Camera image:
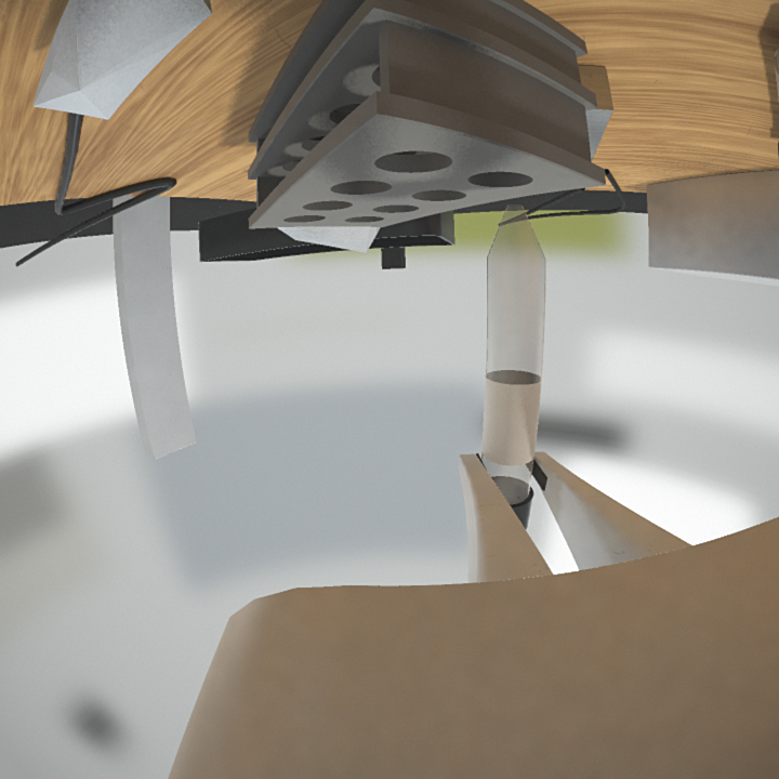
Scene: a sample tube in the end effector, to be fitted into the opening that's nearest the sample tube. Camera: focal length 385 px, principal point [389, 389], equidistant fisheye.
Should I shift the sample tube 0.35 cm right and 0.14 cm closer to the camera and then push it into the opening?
No. That move goes the wrong way. Shift the sample tube 0.35 cm left and 0.14 cm closer to the camera. Then slide it straight in.
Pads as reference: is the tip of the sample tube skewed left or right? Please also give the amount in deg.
Left, 2 degrees
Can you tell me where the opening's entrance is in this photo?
[500, 180]
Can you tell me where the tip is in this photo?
[514, 205]
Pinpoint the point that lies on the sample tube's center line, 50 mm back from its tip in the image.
[512, 390]
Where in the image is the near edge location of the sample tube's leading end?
[514, 204]
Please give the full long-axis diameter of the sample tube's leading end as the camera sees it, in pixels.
15 px
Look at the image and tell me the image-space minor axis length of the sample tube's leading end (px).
3 px
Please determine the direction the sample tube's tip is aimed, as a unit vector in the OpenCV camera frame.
[-0.03, -0.96, -0.29]
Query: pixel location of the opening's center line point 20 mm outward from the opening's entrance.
[502, 254]
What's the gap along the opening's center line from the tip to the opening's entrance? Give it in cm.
0.67 cm
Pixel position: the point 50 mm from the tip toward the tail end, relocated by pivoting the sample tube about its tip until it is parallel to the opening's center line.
[512, 390]
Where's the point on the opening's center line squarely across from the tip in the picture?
[501, 204]
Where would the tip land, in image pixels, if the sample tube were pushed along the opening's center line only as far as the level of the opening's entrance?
[513, 181]
